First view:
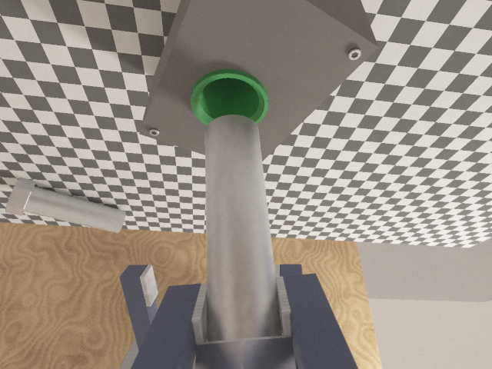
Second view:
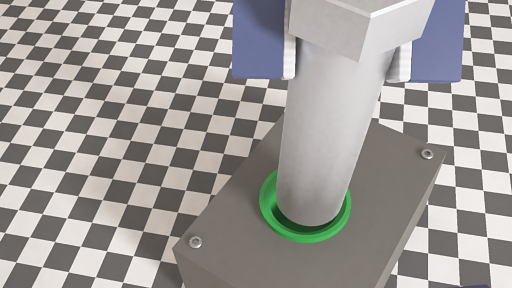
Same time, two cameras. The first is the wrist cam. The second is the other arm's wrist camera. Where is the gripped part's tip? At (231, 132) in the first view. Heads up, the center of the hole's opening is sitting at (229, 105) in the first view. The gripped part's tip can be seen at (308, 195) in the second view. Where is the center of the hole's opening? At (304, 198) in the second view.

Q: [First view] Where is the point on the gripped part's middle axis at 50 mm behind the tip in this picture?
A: (240, 260)

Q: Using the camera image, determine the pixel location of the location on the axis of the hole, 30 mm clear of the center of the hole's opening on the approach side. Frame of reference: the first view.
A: (227, 168)

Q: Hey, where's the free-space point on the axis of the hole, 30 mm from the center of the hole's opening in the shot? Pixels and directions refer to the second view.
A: (308, 140)

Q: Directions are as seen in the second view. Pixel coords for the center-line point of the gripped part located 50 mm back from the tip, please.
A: (333, 87)

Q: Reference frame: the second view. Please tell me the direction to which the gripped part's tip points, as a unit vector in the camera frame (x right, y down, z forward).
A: [-0.03, 0.58, 0.81]

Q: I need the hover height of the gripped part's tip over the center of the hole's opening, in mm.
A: 9.4 mm

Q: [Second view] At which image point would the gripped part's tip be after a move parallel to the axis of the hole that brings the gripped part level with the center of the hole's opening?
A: (307, 211)

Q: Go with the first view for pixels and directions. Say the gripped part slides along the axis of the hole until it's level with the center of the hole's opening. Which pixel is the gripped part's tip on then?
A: (232, 115)

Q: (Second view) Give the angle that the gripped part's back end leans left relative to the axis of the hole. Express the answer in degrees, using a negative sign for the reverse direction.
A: -4

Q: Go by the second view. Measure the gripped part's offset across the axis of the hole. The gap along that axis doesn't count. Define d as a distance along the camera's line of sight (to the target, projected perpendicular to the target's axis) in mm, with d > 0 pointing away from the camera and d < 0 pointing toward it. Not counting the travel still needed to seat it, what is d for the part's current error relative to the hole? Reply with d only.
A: -5.1

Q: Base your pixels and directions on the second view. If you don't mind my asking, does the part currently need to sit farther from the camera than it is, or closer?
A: farther

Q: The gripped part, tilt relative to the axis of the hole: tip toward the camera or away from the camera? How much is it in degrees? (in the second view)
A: Away, 4°

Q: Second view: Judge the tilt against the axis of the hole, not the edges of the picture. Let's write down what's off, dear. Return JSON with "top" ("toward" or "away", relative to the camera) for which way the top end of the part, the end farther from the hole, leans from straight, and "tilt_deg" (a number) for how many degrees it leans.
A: {"top": "toward", "tilt_deg": 4}

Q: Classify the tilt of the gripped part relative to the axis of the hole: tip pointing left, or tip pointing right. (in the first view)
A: Left
